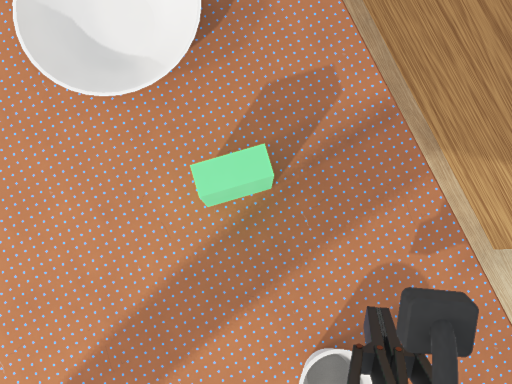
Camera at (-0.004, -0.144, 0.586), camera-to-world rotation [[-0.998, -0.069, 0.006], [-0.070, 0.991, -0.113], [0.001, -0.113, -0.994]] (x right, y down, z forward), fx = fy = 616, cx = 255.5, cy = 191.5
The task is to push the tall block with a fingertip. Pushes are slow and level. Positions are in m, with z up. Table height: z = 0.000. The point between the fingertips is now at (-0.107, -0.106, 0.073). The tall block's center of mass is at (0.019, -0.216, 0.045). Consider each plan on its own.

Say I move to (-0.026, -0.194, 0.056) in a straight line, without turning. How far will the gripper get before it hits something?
All the way

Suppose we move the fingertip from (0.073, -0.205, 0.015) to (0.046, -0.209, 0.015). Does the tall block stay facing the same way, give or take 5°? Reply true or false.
true

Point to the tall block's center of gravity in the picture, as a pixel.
(233, 177)
